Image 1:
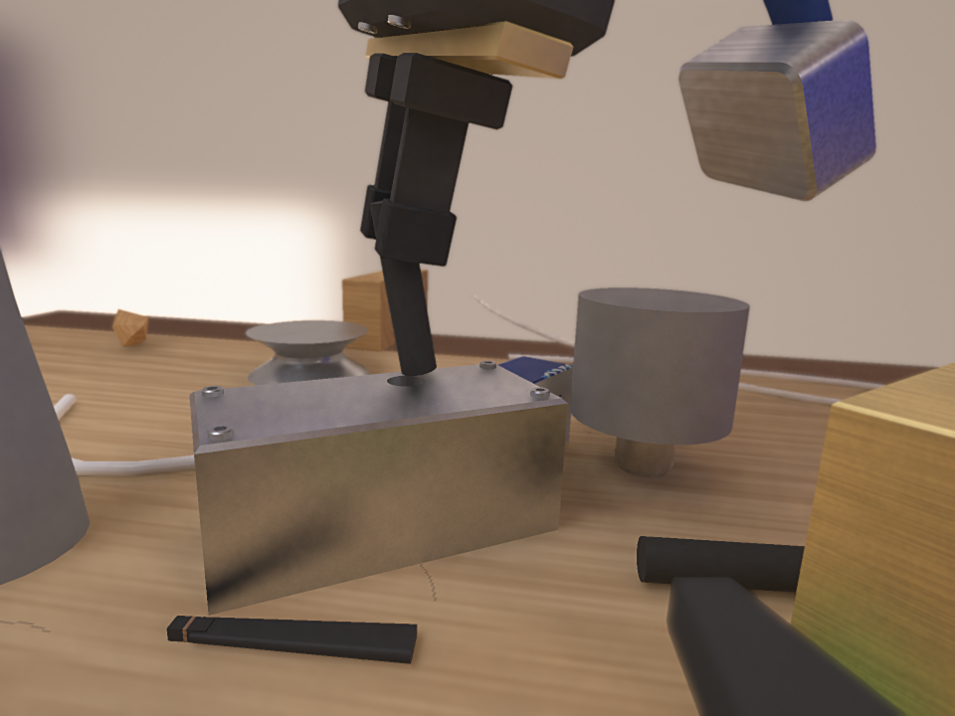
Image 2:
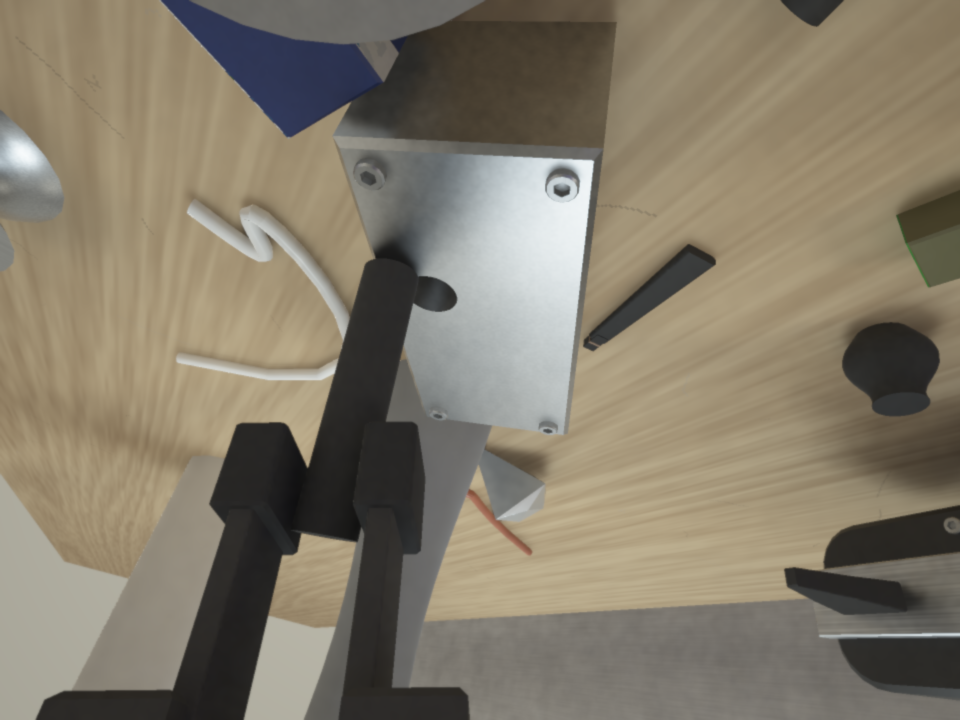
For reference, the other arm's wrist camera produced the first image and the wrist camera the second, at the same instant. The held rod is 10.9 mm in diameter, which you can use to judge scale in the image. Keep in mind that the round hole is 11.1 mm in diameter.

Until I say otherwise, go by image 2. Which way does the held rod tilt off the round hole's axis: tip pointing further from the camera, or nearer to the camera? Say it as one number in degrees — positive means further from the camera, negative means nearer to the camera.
-10

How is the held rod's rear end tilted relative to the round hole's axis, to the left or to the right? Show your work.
Tip at (391, 274)
50 mm back along its center line: (324, 535)
If it were straight, that would be at (298, 521)
The difference has a component of 27.7 px to the right
At about 6.56 px/mm, that's 27.7 / 6.56 = 4.2 mm
Its rear end leans asin(4.2 / 50) = 5° that way, so its tip points to the left
Answer: Right

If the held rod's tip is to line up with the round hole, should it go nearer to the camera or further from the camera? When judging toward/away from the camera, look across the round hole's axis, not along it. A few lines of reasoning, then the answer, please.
Image 2: tip at (391, 274), round hole at (431, 294)
Image 1: tip at (419, 369), round hole at (406, 380)
Let g be the gap along the axis, d the offset away from image 2's camera, and s the offset to the right in image 2
s ≈ -8.8 mm
In image 2 it looks -1.5 mm out along the axis: 0.79 g + 0.62 d + 0.03 s = -1.5
In image 1 it looks 3.9 mm across the axis (right is positive): -1.0 d - 0.05 s = 3.9
Solving: g = 1.2 mm, d = -3.5 mm
Answer: Further
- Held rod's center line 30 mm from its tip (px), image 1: (402, 272)
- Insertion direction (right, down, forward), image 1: [-0.03, 0.97, 0.24]
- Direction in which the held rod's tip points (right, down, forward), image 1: [0.13, 0.93, 0.33]
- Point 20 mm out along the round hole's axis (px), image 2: (405, 375)
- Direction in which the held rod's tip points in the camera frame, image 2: [0.16, -0.91, 0.38]
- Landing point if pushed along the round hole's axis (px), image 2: (393, 269)
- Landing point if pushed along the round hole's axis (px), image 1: (419, 372)
